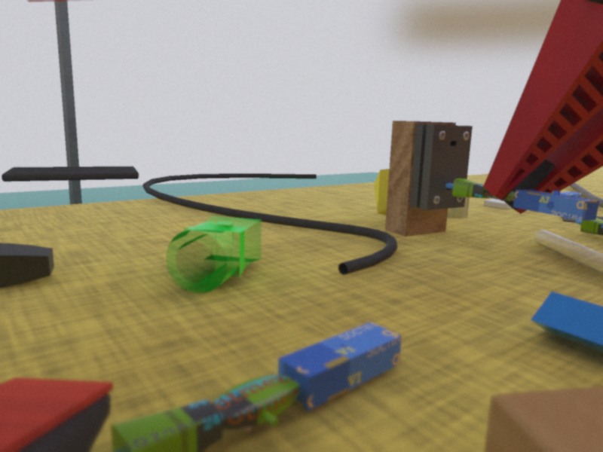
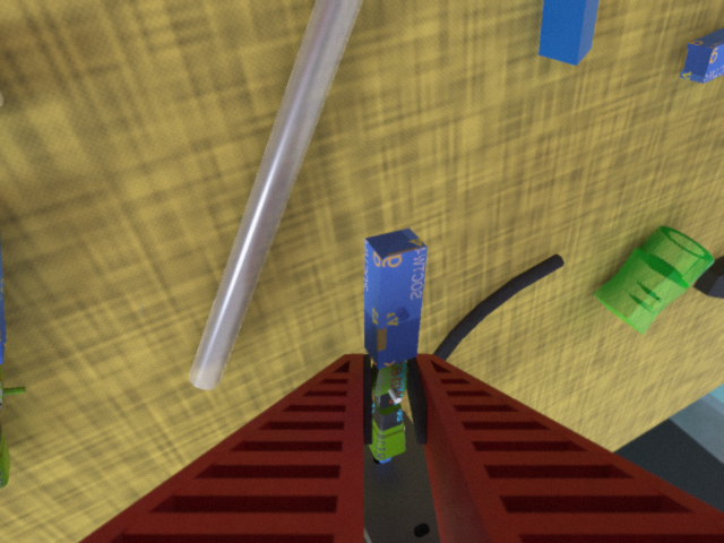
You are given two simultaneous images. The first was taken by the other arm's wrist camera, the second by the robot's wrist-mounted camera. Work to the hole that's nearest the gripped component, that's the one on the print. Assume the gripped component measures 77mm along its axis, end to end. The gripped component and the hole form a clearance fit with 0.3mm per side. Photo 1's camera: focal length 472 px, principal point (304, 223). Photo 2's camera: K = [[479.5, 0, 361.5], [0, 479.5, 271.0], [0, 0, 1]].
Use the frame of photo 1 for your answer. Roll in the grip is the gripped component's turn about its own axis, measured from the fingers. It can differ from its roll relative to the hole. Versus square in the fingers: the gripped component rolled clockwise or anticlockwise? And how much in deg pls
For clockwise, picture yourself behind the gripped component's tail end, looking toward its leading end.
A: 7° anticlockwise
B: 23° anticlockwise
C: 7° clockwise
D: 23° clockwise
B

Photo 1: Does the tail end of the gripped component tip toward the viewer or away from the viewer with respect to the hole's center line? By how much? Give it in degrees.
0°

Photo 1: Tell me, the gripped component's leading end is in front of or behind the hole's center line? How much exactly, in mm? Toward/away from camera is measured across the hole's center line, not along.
In front, 1 mm

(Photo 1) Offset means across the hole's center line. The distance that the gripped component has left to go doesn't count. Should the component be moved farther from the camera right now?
Yes

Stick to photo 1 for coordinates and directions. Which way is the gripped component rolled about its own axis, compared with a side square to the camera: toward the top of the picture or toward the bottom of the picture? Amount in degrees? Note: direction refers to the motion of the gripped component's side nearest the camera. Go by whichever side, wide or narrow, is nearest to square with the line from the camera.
Hard to tell from this view: probably between 14° up and 31° down. A closer look or another angle would help.
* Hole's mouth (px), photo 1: (449, 187)
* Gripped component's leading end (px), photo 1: (448, 185)
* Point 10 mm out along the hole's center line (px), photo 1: (463, 189)
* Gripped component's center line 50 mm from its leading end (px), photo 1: (530, 200)
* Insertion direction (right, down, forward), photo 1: [-0.49, -0.20, 0.85]
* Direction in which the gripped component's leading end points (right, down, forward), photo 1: [-0.49, -0.20, 0.85]
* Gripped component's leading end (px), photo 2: (385, 458)
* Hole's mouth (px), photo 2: (380, 458)
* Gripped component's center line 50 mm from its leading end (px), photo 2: (390, 338)
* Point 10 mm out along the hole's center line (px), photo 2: (381, 438)
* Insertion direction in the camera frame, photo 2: [0.00, 0.81, 0.59]
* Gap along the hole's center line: 0 mm
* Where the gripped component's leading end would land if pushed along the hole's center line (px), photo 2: (385, 459)
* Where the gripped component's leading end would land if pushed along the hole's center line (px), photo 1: (448, 185)
